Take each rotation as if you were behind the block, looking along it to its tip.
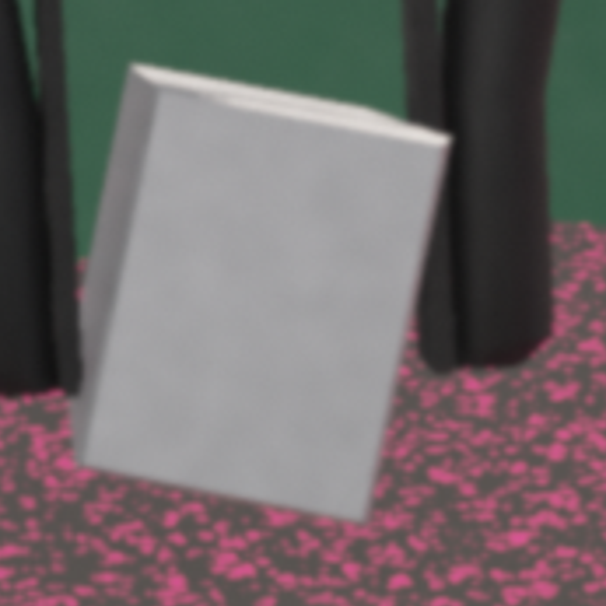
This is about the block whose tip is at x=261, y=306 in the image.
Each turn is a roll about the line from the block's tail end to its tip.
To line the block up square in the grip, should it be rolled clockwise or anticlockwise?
clockwise
